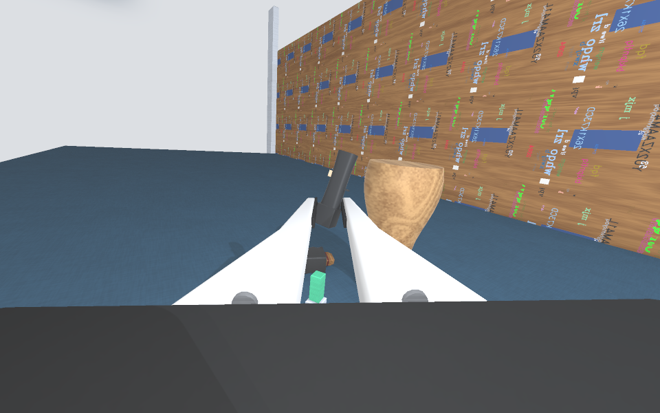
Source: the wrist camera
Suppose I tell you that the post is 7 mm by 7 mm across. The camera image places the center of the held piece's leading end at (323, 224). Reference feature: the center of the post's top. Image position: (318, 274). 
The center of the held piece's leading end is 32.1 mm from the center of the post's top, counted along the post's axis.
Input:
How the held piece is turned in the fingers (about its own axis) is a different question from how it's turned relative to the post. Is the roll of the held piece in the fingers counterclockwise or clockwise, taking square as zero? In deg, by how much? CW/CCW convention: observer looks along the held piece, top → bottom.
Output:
Clockwise, 23°
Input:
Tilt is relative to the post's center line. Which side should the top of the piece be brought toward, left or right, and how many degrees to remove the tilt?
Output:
Left, 14°
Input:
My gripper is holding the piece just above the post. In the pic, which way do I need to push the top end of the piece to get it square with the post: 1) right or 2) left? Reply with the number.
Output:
2
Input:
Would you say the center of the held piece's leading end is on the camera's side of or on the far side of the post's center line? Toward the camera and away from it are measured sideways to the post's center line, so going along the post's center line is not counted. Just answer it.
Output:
Far side
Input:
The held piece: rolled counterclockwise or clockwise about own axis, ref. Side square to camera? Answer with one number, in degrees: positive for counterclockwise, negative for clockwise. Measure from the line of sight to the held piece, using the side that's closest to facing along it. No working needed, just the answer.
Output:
-20
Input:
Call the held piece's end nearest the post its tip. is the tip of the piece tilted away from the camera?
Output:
no
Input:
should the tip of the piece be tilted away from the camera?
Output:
yes
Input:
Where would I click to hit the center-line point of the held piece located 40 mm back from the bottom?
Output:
(346, 159)
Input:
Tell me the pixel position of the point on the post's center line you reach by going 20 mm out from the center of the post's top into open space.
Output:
(320, 244)
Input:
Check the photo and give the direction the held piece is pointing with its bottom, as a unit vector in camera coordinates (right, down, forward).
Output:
[-0.32, 0.94, 0.14]
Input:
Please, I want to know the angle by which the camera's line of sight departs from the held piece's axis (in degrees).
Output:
78°
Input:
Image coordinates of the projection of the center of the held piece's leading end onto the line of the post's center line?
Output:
(322, 225)
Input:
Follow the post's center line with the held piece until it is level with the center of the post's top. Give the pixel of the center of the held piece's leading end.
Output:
(319, 271)
